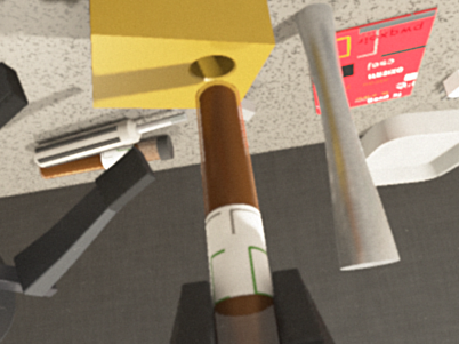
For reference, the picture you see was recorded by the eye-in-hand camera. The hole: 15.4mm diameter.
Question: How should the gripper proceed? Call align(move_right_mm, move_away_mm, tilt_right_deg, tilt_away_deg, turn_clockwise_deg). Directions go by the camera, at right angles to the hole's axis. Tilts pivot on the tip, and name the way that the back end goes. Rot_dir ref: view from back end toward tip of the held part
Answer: align(-0.2, 1.7, 0, 18, 0)
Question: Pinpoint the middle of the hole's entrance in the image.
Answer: (212,68)
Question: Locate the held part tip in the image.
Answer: (217,95)
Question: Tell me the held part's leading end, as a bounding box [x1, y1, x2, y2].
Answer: [197, 80, 236, 109]
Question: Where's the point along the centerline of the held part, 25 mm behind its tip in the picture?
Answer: (224,155)
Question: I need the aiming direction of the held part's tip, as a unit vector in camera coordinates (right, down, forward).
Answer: [-0.13, -0.80, 0.59]
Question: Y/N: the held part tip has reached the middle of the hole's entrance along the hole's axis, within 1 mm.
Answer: no
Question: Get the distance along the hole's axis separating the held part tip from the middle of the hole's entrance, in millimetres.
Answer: 11.1
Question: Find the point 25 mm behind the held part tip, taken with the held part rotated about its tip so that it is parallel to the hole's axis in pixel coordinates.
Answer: (226,166)
